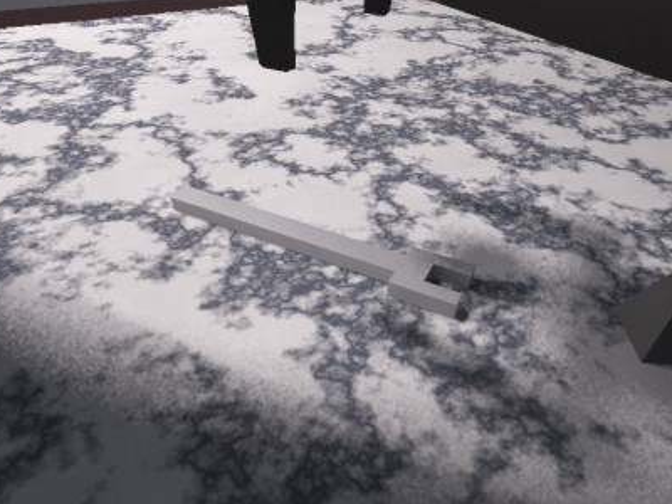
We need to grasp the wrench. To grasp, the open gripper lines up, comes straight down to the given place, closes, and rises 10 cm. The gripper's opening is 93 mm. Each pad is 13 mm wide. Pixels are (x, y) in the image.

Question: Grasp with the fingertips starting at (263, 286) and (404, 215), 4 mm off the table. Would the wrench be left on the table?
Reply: No.
